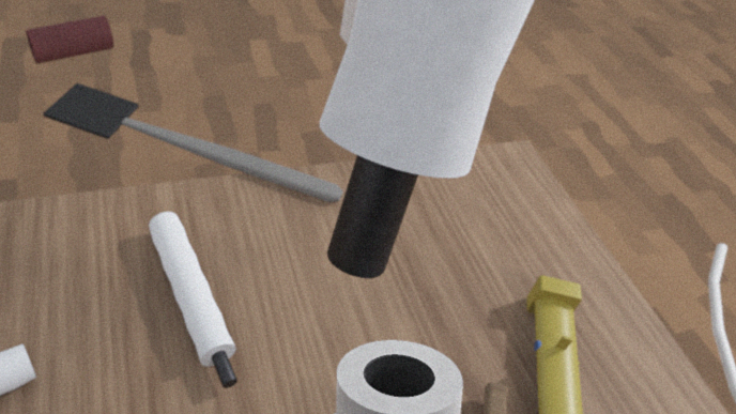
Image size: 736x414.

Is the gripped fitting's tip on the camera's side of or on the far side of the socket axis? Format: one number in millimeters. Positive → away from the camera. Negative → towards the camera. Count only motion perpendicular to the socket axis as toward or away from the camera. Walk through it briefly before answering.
Tip at (355, 262), socket at (399, 374)
Gap along the axis ≈ 11.2 mm
Pushed straight in, it lands at (353, 359)
Its miss has a component of 12.4 px away from the camera
Scale that way ≈ 5.72 px/mm
Offset = 12.4 / 5.72 = 2.2 mm
Answer: 2.2
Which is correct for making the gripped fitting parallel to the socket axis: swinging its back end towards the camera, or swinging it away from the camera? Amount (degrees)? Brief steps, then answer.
If it were straight, the gripped fitting would be seen about 64° from end-on
It's seen about 63° from end-on
Its back end leans 64 - 63 = 1° towards the camera, so its tip points away from the camera
Answer: Away, 1°
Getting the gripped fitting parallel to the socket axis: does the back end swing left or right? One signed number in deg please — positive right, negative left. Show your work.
Tip at (355, 262)
20 mm back along its center line: (419, 69)
If it were straight, that would be at (359, 59)
The difference has a component of 59.4 px right
At about 11.29 px/mm, that's 59.4 / 11.29 = 5.3 mm
Its back end leans asin(5.3 / 20) = 15° that way, so its tip points left
Answer: -15
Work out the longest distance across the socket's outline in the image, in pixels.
69 px
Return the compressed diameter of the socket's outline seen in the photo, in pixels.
40 px
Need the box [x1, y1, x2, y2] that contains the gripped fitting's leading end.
[326, 246, 384, 279]
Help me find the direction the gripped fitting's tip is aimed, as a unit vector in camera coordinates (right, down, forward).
[-0.26, 0.90, 0.35]
